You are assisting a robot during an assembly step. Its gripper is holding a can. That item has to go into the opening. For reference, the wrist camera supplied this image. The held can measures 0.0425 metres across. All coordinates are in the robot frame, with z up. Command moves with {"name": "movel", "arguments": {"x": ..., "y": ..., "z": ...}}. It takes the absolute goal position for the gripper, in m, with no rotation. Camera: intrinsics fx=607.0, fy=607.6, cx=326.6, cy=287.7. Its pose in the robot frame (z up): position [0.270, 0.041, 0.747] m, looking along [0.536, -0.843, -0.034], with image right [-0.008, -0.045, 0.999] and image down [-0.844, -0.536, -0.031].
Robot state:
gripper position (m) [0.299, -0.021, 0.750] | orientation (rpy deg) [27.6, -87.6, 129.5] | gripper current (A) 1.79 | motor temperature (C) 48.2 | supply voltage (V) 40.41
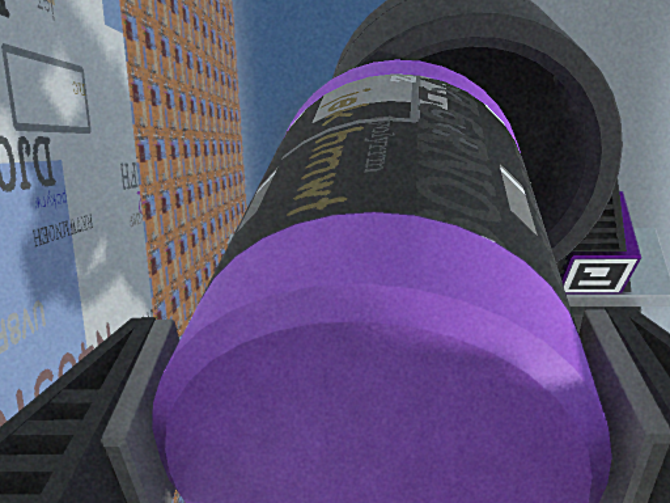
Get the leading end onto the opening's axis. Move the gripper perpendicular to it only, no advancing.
{"name": "movel", "arguments": {"x": 0.298, "y": -0.021, "z": 0.762}}

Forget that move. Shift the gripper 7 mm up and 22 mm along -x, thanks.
{"name": "movel", "arguments": {"x": 0.277, "y": -0.021, "z": 0.757}}
